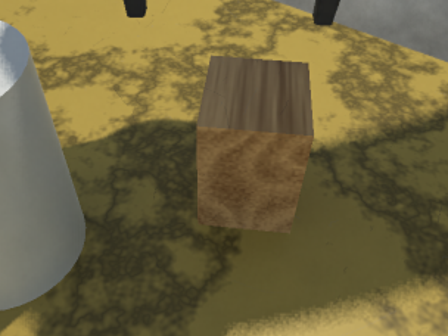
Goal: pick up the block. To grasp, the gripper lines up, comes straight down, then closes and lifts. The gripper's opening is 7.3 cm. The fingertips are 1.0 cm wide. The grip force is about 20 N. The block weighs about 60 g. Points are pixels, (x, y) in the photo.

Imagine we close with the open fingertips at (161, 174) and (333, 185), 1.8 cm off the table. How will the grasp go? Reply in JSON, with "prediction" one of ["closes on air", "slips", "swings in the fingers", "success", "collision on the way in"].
{"prediction": "success"}
